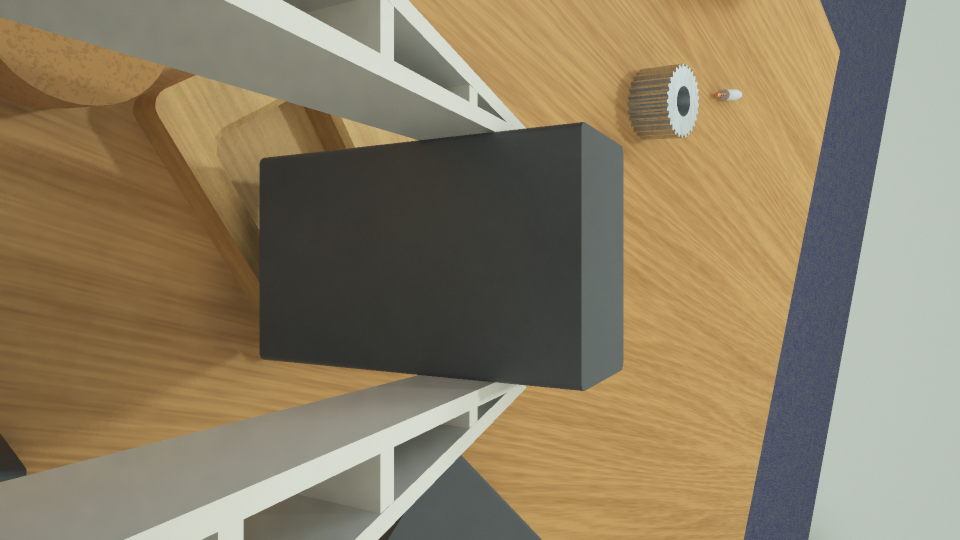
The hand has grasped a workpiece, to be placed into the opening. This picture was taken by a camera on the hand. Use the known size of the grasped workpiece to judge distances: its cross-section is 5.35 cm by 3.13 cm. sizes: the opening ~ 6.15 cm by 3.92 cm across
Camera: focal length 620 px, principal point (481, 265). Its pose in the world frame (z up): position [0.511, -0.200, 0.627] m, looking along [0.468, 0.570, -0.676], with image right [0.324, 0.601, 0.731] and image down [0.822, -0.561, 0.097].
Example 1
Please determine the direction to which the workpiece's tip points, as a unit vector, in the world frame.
[-0.07, -0.27, -0.96]
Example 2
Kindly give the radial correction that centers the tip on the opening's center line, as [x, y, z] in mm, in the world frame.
[-6.4, 19.1, 0.0]
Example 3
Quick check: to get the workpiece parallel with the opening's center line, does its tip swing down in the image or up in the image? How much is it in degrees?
6 degrees up
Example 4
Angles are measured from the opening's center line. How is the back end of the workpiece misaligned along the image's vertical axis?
Tilted up
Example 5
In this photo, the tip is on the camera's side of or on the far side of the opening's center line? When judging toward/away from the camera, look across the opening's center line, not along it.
camera's side
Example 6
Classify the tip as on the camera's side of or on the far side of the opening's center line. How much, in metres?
0.0113 m to the camera's side
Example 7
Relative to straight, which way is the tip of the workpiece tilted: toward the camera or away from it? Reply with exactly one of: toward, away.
toward
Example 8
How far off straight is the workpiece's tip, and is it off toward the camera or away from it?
15°, toward the camera
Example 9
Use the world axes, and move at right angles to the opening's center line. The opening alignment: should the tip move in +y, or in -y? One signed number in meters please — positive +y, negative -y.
0.0191
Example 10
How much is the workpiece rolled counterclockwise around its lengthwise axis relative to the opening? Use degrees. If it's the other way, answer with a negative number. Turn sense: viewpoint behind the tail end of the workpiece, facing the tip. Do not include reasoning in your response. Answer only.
-35
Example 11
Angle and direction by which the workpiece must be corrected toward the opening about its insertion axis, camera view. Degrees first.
35° counterclockwise
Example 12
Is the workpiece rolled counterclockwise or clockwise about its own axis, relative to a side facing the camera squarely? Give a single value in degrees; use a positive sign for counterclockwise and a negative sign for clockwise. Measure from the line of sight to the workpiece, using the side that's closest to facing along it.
-1
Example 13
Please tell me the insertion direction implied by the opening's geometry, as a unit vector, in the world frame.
[0.00, 0.00, -1.00]
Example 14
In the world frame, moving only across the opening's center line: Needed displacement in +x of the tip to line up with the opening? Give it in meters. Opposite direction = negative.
-0.0064
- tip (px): (302, 259)
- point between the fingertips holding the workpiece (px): (493, 258)
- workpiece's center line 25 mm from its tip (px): (373, 258)
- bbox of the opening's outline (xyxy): [211, 84, 397, 319]
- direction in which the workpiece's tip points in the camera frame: [-0.88, 0.00, 0.47]
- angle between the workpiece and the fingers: 90 degrees
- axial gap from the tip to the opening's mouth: 0.0133 m
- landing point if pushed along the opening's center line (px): (278, 255)
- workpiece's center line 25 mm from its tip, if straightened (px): (354, 268)
